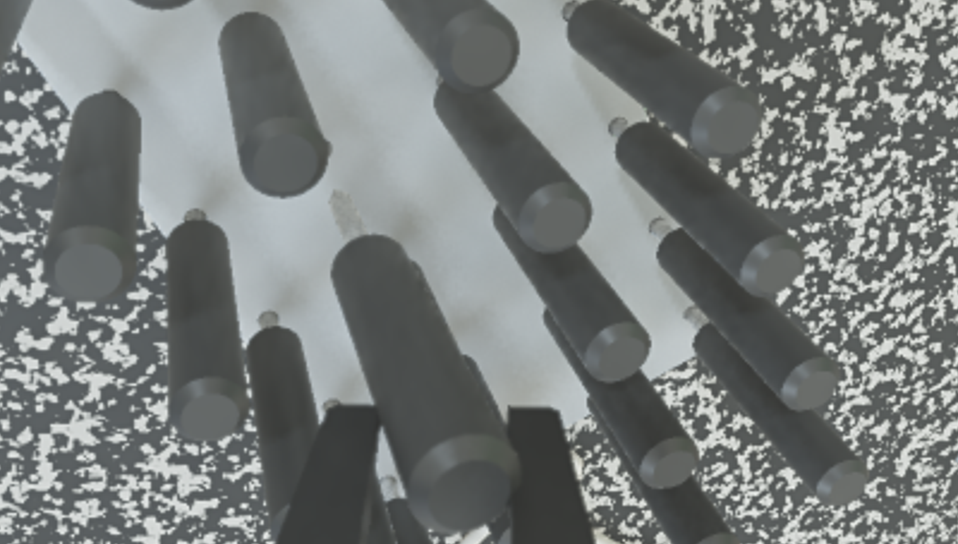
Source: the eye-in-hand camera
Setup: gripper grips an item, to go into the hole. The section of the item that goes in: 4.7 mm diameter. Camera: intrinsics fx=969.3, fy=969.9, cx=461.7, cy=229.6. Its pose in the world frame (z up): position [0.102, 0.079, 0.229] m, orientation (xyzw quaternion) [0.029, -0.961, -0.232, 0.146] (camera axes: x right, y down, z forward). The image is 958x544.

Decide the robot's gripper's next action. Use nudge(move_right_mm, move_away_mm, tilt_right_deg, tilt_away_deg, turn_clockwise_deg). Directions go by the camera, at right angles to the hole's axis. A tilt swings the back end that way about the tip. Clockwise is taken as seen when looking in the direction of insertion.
nudge(0.4, 4.2, -1, 5, 0)
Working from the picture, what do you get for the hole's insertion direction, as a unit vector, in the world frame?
[0.00, 0.00, -1.00]
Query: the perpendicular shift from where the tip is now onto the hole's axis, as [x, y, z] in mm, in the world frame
[-1.9, 3.7, 0.0]
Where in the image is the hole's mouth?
(321, 149)
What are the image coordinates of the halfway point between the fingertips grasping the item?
(443, 414)
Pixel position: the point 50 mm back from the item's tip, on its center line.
(380, 293)
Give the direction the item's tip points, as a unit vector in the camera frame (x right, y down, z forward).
[-0.26, -0.37, 0.89]
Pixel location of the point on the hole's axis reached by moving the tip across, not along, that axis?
(342, 206)
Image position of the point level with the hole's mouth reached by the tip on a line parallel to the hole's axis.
(314, 134)
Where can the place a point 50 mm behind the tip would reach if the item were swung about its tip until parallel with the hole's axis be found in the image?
(382, 317)
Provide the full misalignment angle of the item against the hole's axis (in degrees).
5.3°
